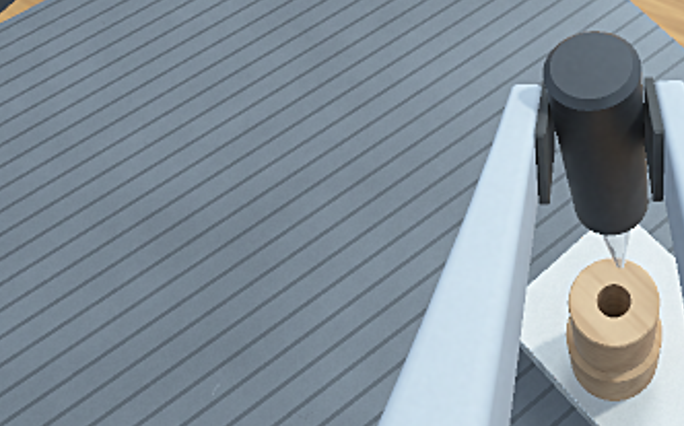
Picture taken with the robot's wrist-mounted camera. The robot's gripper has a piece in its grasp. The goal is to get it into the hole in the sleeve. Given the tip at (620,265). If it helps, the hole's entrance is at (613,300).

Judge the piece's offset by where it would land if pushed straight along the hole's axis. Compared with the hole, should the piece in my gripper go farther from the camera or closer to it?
It should go farther from the camera.

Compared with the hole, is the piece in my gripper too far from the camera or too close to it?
It's too close to the camera.

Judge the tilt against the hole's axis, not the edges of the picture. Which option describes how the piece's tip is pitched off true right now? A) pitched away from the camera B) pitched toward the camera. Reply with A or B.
B

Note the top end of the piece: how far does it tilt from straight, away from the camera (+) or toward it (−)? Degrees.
2°

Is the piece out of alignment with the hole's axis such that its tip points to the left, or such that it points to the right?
Right

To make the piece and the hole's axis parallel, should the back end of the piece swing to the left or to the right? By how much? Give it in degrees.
Right, 3°

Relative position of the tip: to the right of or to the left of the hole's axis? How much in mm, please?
Right, 1.4 mm
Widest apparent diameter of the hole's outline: 35 px
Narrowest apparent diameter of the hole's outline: 33 px
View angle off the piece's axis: 22°
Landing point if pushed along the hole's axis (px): (619,326)
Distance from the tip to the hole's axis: 6.3 mm
